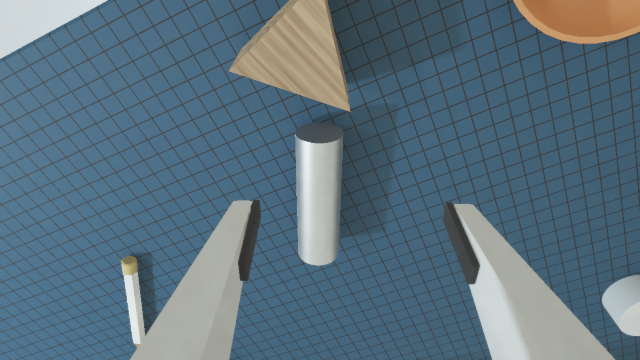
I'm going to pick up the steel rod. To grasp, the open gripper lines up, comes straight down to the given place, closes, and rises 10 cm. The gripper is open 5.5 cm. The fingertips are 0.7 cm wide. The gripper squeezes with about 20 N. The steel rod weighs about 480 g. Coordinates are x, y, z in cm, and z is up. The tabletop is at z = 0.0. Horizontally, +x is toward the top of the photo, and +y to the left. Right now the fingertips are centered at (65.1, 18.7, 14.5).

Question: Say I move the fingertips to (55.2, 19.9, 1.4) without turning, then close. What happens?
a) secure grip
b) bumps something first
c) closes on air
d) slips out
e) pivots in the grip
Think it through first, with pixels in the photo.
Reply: Open fingertips: (277, 214) and (358, 216)
Their height above the table: 1.4 cm
Way in: clear.
The fingers overlap it by 1.5 cm from their tips.
Width at the pads: 2.8 cm
Once gripped, the pads press on it about 5° from head-on.
Weight: about 480 g
Center of mass: (318, 197), 1.5 cm horizontally from the middle of where it's gripped
The pads can hold that.
Answer: a
